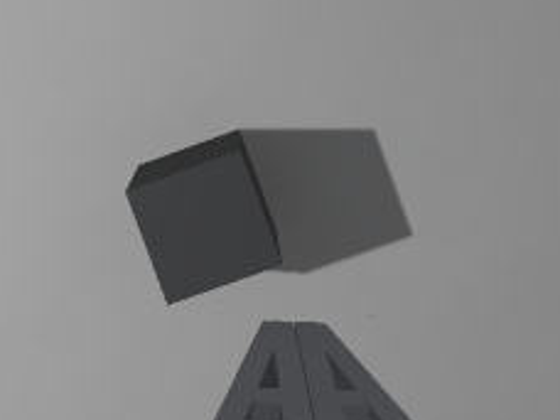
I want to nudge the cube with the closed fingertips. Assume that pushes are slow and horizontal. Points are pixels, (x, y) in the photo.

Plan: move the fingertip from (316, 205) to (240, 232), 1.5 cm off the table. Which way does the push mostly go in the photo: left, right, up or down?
left

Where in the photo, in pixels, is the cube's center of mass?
(205, 211)

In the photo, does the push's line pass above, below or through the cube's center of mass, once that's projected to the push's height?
Below it

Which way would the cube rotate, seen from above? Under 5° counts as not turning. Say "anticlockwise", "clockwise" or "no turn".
clockwise
